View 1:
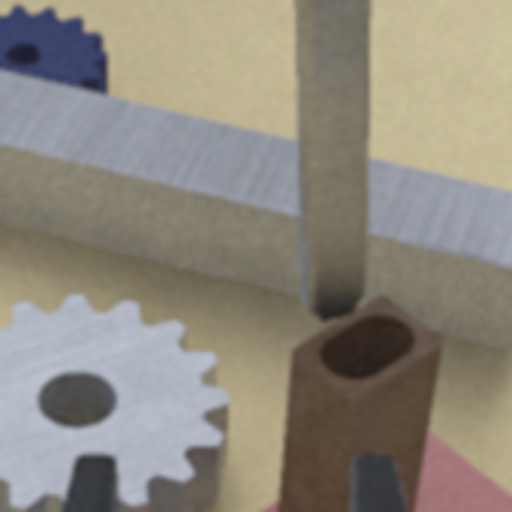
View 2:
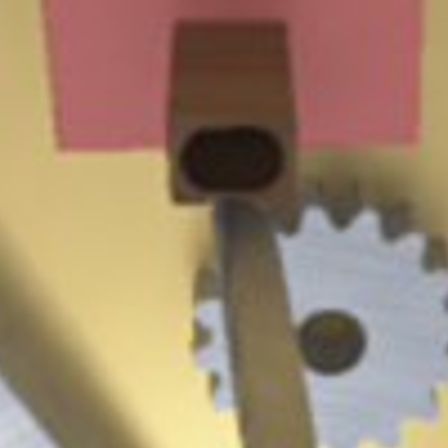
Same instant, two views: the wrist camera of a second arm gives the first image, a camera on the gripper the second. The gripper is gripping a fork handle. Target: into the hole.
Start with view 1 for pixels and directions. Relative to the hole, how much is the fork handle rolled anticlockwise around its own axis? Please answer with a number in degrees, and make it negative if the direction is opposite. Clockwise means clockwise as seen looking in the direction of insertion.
-21.2

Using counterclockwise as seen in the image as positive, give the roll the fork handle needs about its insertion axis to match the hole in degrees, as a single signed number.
21.2

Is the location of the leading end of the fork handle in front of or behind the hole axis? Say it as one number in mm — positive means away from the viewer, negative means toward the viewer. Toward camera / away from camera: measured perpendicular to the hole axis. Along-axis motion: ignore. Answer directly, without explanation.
3

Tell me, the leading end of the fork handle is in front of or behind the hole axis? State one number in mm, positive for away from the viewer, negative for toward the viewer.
3

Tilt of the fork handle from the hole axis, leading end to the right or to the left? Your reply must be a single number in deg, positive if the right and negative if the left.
4.8

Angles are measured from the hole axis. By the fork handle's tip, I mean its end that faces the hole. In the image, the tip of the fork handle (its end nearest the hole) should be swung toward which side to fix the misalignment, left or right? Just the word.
left

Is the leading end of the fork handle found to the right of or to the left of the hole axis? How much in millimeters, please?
left, 5 mm

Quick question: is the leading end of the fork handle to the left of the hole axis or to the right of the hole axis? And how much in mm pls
left, 5 mm
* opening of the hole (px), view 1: (367, 346)
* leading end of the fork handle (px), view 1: (334, 313)
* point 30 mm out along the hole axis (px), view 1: (389, 182)
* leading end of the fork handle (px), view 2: (240, 208)
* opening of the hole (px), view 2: (232, 160)
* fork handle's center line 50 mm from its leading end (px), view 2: (269, 384)
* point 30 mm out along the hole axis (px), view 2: (233, 242)
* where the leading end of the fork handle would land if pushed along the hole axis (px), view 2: (240, 201)
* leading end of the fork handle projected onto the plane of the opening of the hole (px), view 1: (333, 326)
